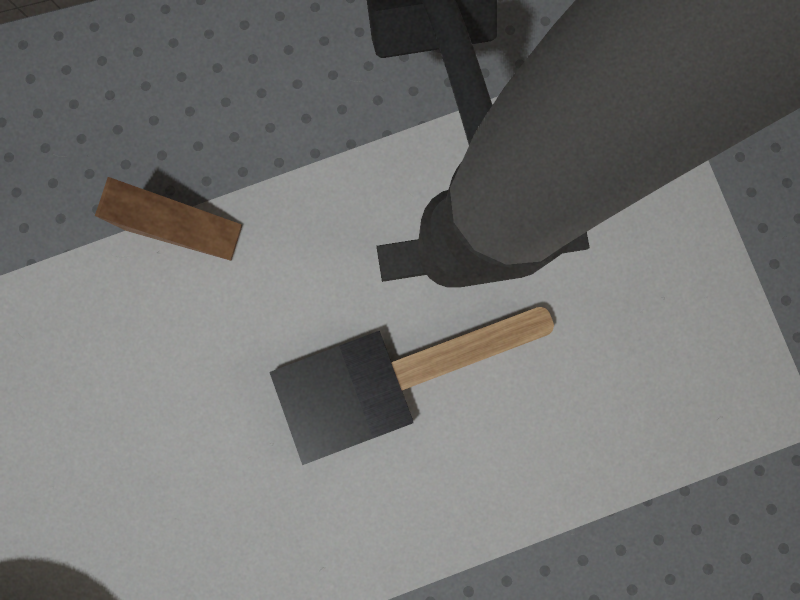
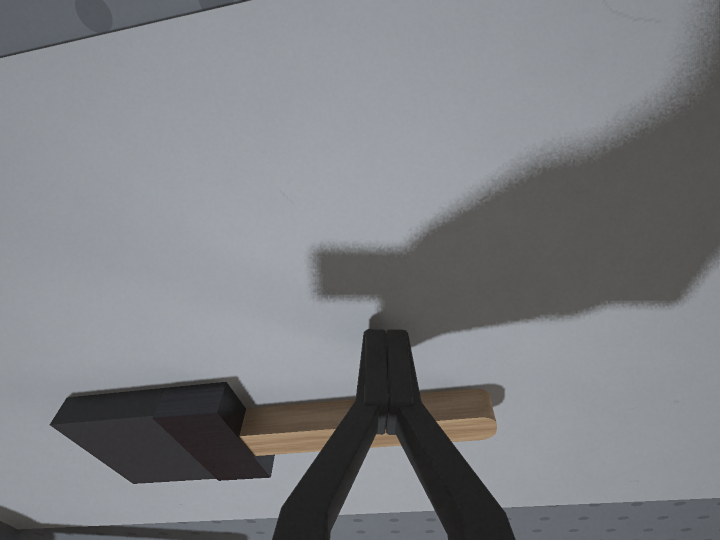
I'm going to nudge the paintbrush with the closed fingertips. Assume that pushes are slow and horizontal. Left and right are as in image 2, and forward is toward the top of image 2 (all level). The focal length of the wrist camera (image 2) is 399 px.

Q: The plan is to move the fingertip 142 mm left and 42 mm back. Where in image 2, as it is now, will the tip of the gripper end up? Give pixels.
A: (32, 405)

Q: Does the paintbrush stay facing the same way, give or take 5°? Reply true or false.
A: true

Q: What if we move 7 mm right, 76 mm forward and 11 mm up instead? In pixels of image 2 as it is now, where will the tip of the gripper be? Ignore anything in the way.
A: (442, 138)
